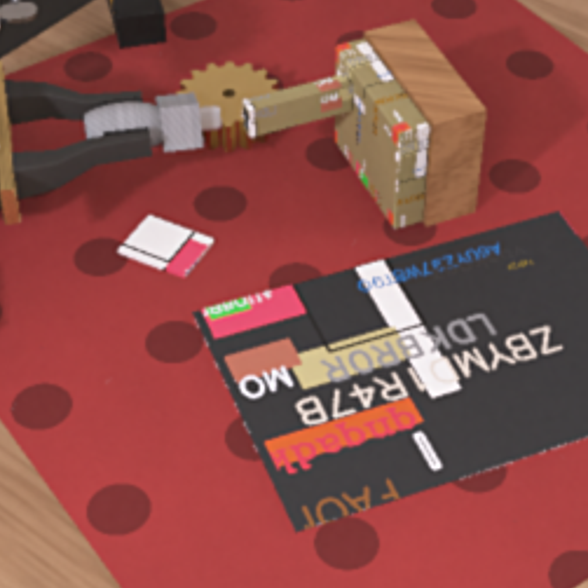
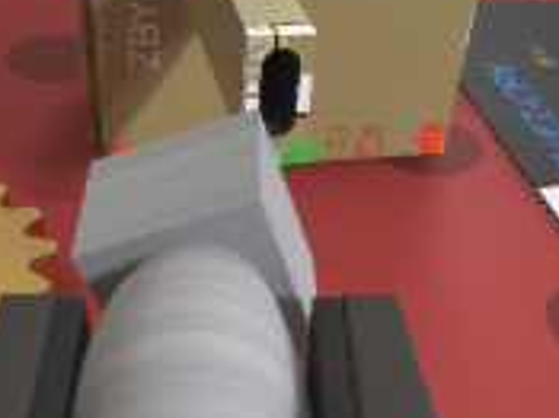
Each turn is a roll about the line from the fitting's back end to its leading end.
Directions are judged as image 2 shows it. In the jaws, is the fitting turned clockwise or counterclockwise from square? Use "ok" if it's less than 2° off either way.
counterclockwise
